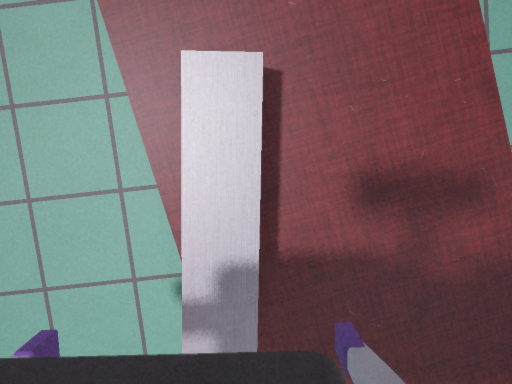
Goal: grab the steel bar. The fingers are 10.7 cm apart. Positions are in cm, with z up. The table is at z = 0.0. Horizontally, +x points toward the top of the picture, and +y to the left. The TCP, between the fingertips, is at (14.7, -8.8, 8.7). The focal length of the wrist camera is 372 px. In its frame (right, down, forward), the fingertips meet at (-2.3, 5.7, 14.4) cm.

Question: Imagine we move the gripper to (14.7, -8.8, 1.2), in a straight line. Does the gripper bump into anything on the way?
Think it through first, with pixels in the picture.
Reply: Path of the gripper's tip: (197, 339) to (216, 275)
Height above the table: 8.7 cm to 1.2 cm
Nothing is in the way.
Answer: No

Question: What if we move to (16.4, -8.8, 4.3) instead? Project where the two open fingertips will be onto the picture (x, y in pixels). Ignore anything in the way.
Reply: (103, 265) and (316, 259)

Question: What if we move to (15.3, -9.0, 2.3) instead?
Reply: (123, 273) and (314, 269)
